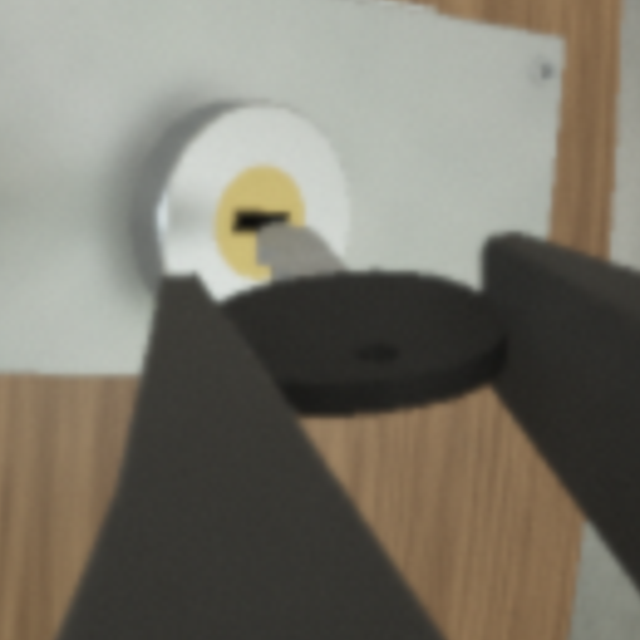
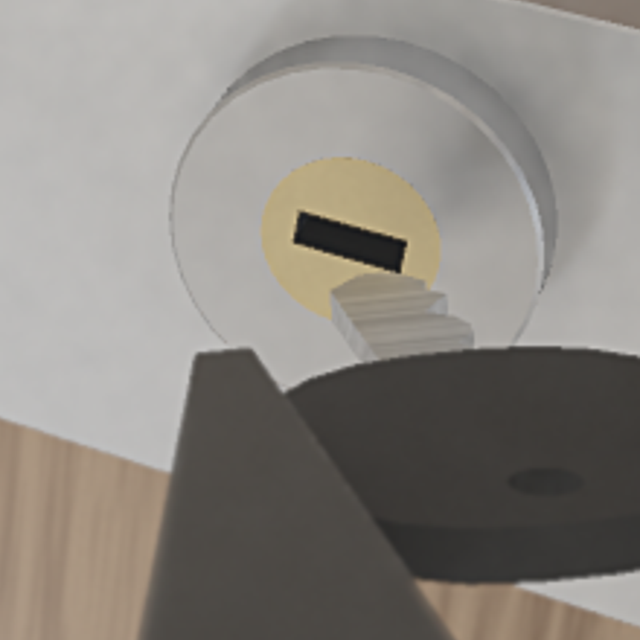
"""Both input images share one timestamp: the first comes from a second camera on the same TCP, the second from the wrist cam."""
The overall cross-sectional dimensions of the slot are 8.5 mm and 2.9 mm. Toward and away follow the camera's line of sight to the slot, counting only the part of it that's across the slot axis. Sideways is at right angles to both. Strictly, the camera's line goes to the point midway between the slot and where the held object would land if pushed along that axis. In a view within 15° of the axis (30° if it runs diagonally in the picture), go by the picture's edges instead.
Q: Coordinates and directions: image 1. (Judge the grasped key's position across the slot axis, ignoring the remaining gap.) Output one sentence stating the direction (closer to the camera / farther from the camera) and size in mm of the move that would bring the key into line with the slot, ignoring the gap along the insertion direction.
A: Move it 4 mm farther from the camera.
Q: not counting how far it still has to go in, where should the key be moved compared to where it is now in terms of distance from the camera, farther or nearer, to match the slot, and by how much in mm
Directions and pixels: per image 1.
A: farther, 4 mm
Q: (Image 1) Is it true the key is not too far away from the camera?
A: Yes
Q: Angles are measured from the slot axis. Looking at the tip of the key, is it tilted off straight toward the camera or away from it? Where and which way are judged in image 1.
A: Away
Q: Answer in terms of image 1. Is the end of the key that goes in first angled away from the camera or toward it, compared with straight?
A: away
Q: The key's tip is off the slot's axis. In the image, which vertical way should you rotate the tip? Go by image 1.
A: Down
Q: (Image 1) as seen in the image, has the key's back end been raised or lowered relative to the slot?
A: it's been lowered.
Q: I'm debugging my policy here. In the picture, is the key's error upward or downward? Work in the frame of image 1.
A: Downward
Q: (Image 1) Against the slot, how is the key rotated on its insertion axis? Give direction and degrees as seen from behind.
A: Anticlockwise 14°
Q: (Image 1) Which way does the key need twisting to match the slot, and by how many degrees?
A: Clockwise, 14°
